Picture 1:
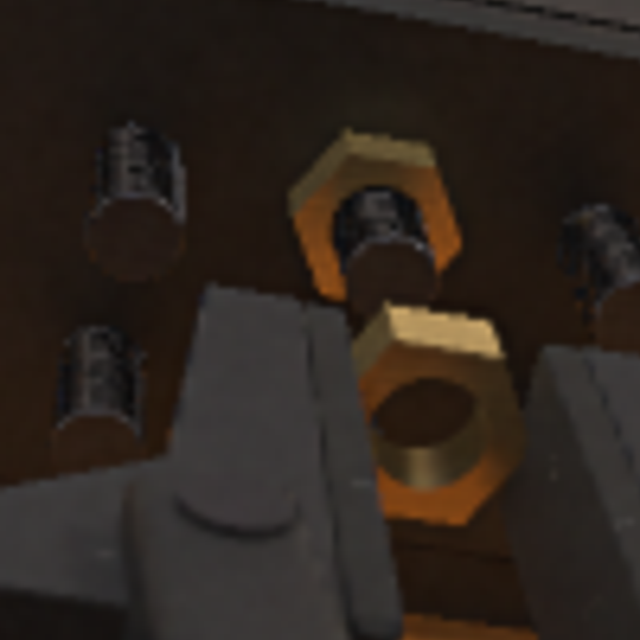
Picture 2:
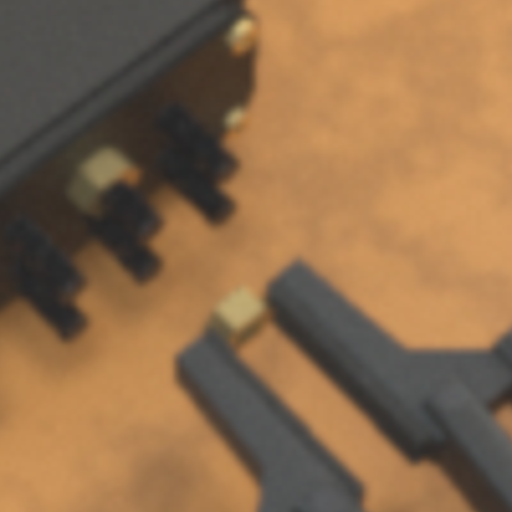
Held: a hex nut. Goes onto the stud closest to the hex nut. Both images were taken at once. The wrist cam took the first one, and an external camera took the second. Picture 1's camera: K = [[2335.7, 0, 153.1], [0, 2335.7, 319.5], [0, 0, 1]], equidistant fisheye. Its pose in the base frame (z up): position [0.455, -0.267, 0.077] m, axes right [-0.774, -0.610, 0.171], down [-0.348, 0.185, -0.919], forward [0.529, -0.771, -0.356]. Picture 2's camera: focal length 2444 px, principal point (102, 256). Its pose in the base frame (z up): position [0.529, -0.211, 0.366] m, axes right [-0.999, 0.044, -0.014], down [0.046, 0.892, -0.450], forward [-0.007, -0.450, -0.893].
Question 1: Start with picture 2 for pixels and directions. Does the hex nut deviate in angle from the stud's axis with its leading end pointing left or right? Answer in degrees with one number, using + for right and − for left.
0

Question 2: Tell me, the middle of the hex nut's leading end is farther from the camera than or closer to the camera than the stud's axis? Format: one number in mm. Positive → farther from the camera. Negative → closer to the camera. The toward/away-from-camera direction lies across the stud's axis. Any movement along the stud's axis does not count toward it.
0.1
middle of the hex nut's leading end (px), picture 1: (419, 395)
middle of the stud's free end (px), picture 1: (391, 281)
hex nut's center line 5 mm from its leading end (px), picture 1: (428, 433)
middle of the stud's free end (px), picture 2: (152, 232)
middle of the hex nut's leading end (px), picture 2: (226, 309)
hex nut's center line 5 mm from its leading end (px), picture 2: (249, 331)
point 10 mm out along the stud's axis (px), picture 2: (195, 276)
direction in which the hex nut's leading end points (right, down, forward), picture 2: [-0.65, -0.68, 0.35]
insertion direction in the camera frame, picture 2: [-0.65, -0.68, 0.35]
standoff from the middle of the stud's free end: 17.2 mm
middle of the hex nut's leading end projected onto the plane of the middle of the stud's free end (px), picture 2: (152, 232)
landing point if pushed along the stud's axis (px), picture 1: (390, 283)
